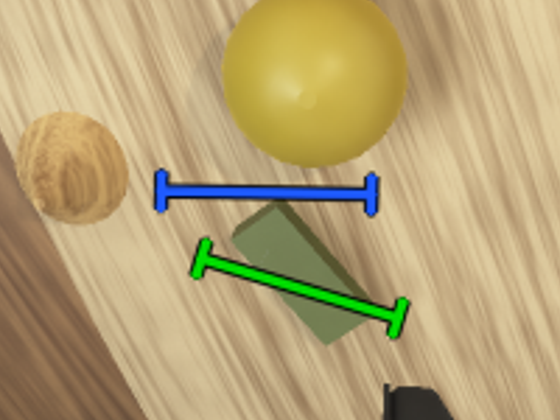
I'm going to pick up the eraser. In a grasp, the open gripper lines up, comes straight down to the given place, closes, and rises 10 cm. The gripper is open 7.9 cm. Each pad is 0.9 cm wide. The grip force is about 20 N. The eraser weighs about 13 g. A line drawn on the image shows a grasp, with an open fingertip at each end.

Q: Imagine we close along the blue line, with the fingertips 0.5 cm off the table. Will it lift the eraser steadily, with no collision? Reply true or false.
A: false
